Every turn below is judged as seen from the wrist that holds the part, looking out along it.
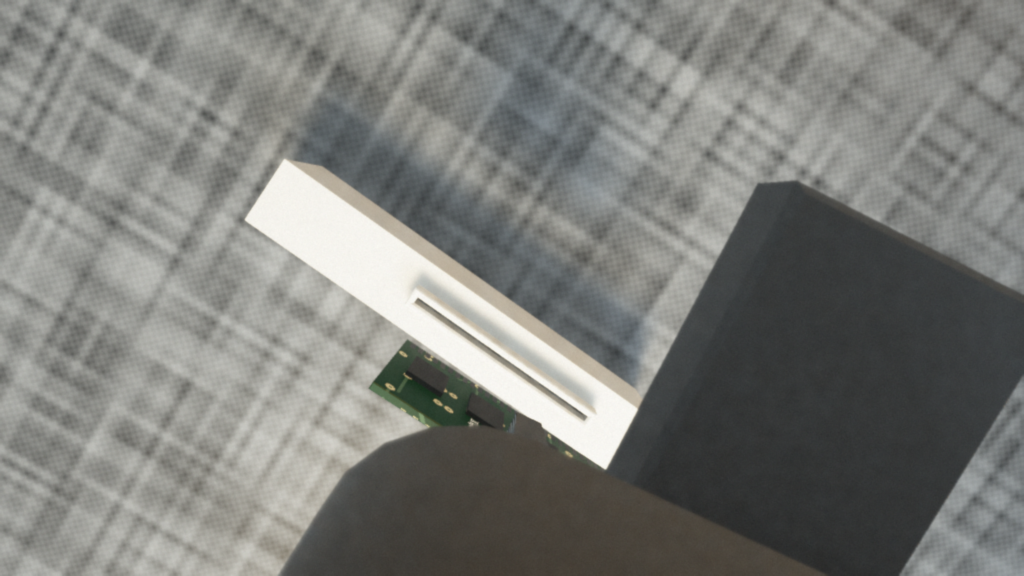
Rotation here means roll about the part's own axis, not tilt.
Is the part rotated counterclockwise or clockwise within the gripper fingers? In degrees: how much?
8 deg clockwise
